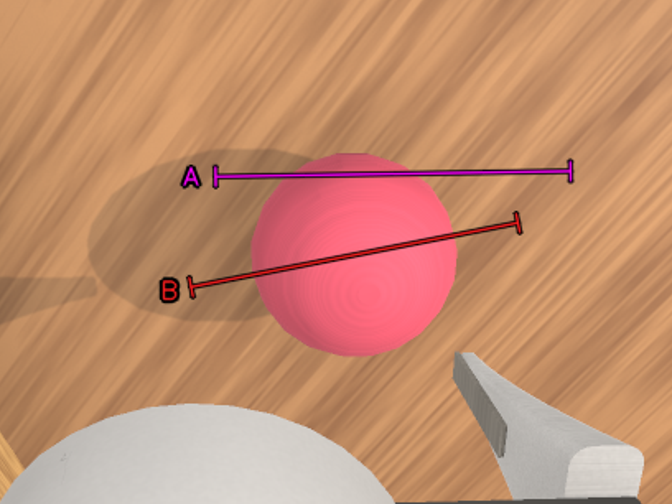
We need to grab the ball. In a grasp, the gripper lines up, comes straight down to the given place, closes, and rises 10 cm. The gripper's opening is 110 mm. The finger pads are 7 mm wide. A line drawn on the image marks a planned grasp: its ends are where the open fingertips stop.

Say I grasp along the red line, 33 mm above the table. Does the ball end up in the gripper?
Yes
